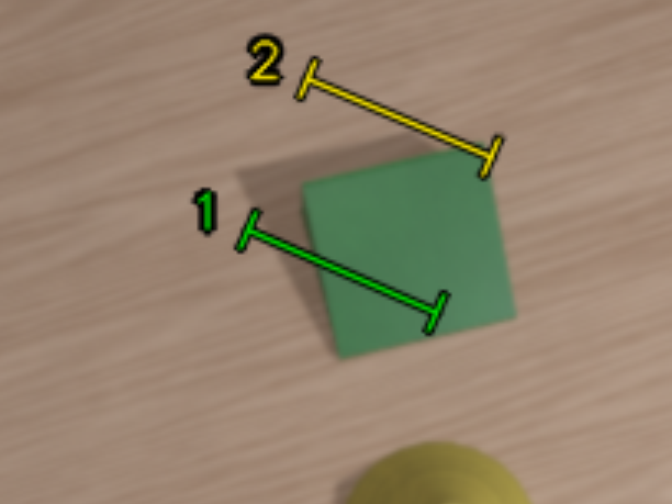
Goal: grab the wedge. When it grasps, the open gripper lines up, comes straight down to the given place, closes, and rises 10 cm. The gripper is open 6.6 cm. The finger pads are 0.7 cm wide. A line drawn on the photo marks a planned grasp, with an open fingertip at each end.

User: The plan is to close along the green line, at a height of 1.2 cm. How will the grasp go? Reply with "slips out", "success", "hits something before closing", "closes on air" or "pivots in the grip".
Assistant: slips out
